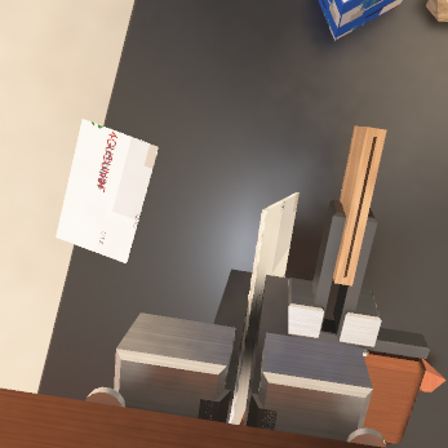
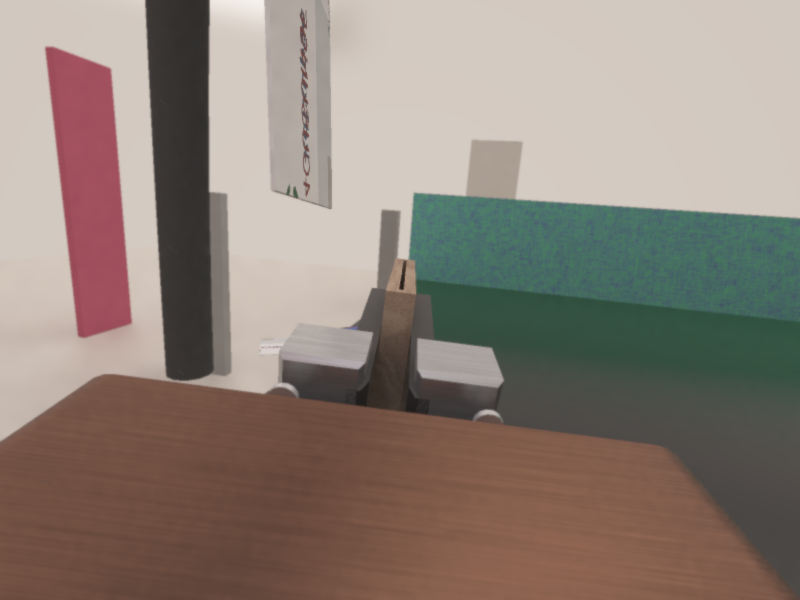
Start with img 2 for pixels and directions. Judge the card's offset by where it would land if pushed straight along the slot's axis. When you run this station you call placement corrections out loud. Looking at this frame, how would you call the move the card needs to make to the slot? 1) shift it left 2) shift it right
2
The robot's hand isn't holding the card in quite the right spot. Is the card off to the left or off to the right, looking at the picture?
It's off to the left.
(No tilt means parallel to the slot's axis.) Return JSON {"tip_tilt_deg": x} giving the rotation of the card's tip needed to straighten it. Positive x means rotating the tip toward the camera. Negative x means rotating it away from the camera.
{"tip_tilt_deg": -5}
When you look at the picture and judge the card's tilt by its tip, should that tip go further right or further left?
The tip should go further left.
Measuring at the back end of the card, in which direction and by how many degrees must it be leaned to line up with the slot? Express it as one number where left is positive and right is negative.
-6°
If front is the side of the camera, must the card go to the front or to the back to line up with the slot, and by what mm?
To the back, 19 mm.
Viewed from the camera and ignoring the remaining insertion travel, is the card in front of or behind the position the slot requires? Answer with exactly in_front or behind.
in_front
